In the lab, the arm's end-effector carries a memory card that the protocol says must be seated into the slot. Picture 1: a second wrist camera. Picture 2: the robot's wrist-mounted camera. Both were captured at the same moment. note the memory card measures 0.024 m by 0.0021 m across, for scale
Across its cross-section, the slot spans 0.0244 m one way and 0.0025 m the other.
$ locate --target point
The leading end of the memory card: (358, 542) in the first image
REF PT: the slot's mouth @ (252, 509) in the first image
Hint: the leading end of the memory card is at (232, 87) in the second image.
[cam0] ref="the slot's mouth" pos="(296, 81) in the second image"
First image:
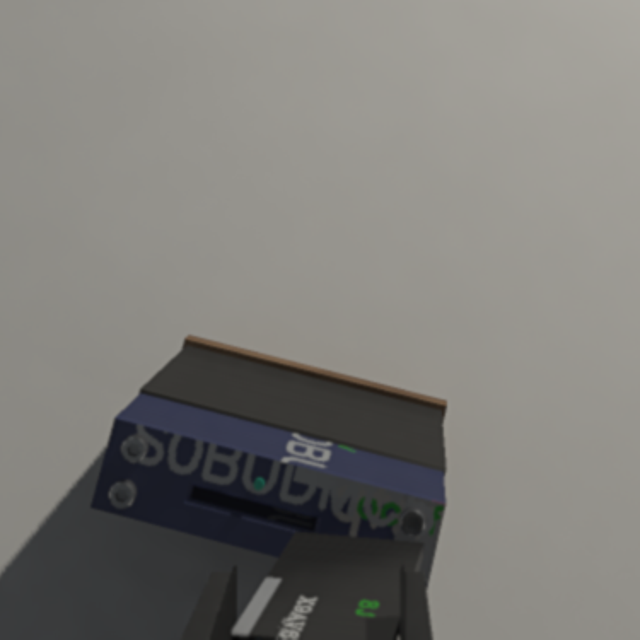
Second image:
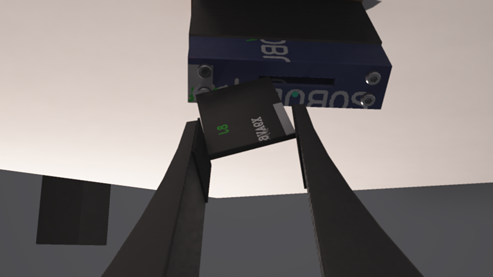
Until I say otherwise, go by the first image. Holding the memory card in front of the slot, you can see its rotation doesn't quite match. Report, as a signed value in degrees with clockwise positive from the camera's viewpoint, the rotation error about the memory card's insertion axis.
-14 degrees

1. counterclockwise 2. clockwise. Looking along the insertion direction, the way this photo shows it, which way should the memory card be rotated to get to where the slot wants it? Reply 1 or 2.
2

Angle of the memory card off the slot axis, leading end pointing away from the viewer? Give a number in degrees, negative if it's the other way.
-3

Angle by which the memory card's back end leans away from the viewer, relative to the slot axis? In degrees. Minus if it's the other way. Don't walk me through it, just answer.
3

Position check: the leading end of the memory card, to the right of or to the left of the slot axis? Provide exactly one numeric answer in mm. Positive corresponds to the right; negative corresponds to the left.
20.6

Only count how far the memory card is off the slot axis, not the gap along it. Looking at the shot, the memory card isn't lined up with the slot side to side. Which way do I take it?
Left

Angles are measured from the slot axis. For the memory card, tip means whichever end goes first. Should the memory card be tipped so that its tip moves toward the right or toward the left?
Its tip should move toward the left.

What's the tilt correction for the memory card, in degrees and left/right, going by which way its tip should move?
9° left
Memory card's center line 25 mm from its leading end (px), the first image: (321, 621)
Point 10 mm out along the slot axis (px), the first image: (241, 535)
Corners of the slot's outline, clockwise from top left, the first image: (192, 486), (317, 519), (313, 533), (188, 500)
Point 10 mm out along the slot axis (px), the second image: (300, 98)
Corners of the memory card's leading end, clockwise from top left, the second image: (195, 94), (269, 75), (270, 81), (196, 100)
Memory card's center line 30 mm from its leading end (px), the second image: (251, 142)
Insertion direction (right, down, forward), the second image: [-0.03, -0.60, 0.80]
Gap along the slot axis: 3.9 mm
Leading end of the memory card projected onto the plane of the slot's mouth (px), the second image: (232, 81)
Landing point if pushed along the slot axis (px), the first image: (360, 532)

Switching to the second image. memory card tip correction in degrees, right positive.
9

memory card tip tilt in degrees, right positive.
-9
